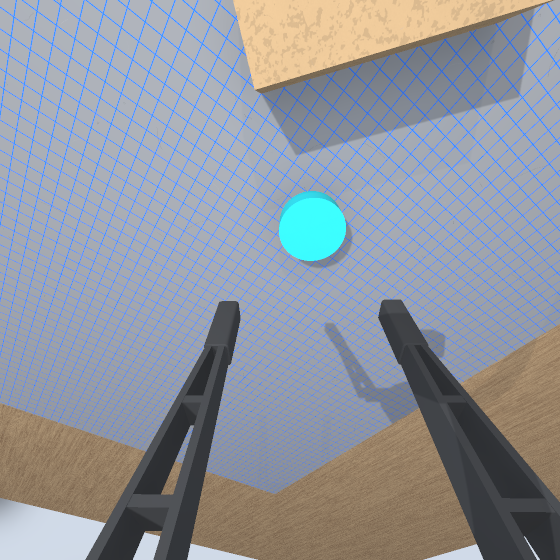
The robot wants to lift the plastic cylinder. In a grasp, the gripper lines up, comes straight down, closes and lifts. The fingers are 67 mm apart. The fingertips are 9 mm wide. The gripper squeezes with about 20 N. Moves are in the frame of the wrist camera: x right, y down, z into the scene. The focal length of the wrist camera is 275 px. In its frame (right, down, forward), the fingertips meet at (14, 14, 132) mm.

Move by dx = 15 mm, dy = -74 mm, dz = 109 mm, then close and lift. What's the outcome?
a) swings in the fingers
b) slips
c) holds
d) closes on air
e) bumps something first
c

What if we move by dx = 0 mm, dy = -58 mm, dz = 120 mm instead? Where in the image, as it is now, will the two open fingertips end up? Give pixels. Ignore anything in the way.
(258, 233) and (331, 231)

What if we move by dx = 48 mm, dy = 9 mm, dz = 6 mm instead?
(336, 327) and (471, 326)
